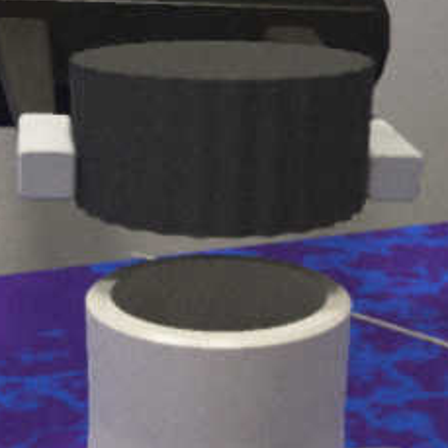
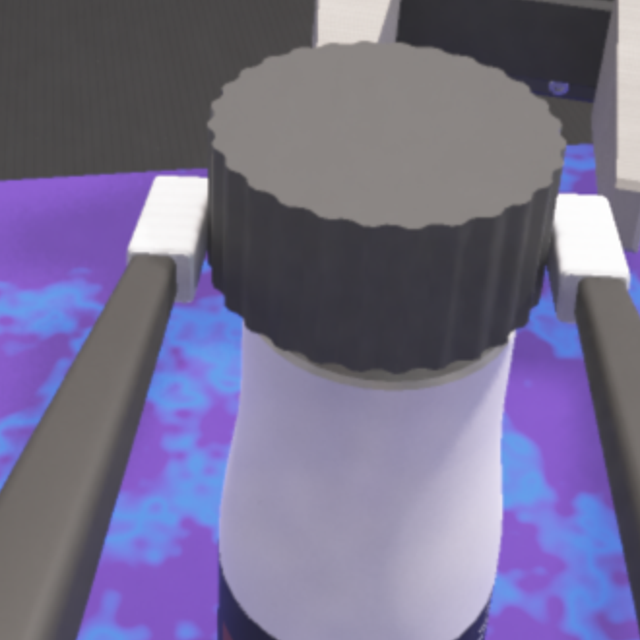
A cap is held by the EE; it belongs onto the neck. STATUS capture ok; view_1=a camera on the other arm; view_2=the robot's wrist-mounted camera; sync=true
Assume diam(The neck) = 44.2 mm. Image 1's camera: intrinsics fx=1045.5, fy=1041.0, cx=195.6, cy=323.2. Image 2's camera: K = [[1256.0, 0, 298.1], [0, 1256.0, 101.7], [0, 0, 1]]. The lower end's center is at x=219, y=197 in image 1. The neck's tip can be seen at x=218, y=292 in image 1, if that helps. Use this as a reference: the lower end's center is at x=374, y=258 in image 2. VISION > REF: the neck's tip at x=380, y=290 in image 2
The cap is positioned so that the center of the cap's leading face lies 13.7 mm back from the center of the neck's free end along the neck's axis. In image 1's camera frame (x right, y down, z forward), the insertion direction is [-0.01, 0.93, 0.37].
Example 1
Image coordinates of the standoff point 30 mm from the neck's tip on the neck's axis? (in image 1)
x=221, y=112
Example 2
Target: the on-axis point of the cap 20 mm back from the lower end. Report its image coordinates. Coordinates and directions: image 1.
x=221, y=79
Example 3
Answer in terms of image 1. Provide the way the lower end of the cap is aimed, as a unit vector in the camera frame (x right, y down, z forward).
[-0.01, 0.93, 0.37]
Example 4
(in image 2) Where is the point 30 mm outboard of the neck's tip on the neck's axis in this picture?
x=395, y=131
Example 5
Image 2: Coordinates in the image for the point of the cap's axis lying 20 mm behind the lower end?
x=384, y=144
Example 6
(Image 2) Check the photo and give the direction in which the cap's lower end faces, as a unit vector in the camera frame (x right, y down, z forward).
[-0.04, 0.86, 0.50]
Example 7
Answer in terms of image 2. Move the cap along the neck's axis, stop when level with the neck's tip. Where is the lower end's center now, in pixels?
x=368, y=330
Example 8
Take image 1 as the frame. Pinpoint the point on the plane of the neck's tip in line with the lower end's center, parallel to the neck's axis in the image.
x=218, y=272
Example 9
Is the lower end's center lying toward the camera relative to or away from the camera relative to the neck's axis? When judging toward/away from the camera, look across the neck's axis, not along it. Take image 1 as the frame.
away
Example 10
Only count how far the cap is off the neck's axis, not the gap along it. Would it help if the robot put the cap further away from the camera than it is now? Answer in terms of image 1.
No
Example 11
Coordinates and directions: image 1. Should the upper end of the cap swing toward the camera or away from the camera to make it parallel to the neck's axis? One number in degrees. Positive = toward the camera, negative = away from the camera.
0.0
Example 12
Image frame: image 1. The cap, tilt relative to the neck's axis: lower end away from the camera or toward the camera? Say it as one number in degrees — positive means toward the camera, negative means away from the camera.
0.0
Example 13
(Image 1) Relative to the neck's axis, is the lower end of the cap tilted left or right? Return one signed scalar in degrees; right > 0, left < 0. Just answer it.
0.0
